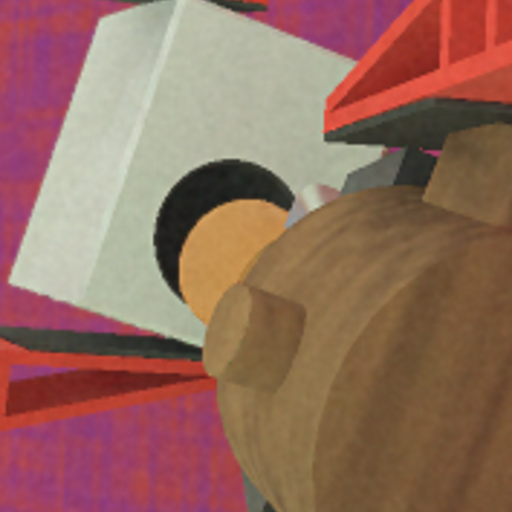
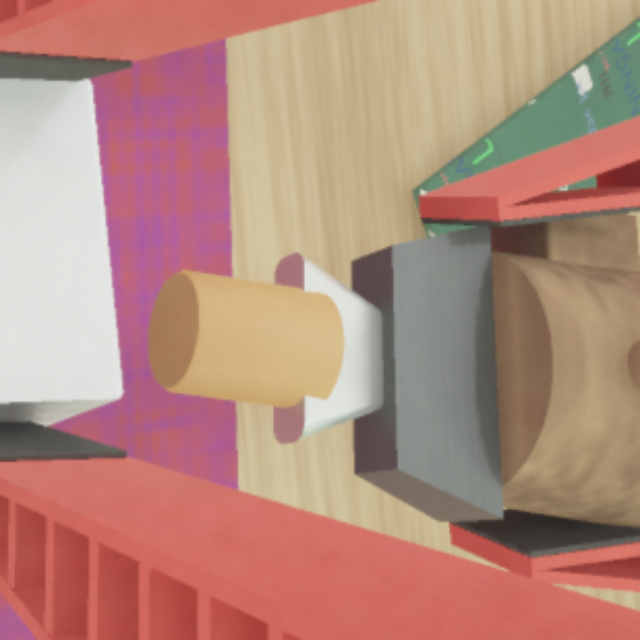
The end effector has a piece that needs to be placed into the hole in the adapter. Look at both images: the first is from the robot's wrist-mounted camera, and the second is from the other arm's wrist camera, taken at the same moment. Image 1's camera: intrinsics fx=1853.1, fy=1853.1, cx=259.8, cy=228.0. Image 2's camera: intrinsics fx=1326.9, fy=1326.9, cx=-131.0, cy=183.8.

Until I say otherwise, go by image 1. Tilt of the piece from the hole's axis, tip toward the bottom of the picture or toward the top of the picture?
up
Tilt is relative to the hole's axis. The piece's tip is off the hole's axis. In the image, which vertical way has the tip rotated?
Up
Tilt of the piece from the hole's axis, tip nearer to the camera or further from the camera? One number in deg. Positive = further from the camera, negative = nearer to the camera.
-2.6
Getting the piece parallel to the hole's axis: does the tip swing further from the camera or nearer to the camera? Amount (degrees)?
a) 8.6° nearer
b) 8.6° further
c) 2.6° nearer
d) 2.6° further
d
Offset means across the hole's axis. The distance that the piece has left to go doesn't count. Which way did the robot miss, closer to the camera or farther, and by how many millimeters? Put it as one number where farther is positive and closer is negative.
-1.9 mm
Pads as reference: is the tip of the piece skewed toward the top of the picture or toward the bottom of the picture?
up
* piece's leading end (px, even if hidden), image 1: (242, 266)
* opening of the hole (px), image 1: (230, 239)
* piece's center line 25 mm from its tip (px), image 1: (326, 321)
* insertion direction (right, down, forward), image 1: [-0.31, -0.03, 0.95]
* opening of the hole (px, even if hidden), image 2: (74, 308)
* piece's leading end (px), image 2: (172, 330)
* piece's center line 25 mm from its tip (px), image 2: (358, 357)
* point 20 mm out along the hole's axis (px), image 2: (230, 305)
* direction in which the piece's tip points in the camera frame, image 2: [-0.97, -0.16, -0.19]
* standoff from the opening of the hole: 11.6 mm
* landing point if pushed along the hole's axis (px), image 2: (80, 332)
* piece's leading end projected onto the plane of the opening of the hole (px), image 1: (212, 261)
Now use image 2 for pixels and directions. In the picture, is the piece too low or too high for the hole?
It's too low in the picture.
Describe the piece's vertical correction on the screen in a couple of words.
Move it up
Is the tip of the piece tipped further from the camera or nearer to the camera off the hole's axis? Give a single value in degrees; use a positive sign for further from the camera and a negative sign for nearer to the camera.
-2.9
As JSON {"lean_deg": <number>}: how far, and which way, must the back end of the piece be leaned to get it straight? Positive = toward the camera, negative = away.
{"lean_deg": 2.9}
